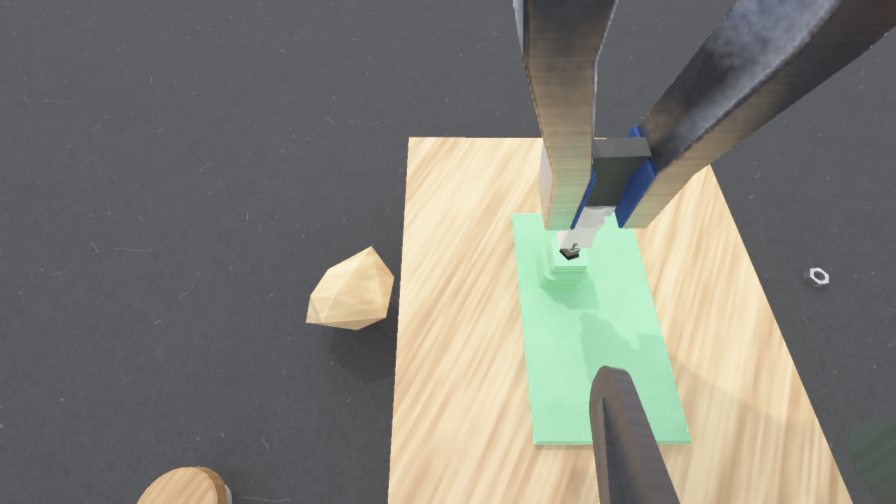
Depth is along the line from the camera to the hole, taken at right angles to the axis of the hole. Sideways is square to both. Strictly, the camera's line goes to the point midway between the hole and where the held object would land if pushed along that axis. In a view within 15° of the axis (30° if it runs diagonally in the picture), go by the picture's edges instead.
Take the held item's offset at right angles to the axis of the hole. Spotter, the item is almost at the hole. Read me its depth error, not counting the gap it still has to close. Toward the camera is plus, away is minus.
+5 mm

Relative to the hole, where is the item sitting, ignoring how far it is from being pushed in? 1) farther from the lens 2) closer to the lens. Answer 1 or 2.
2

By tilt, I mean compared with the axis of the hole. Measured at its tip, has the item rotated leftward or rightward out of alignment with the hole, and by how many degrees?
Rightward, 2.8°

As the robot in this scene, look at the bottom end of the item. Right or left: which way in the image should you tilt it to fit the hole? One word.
left

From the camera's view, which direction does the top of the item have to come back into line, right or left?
Right
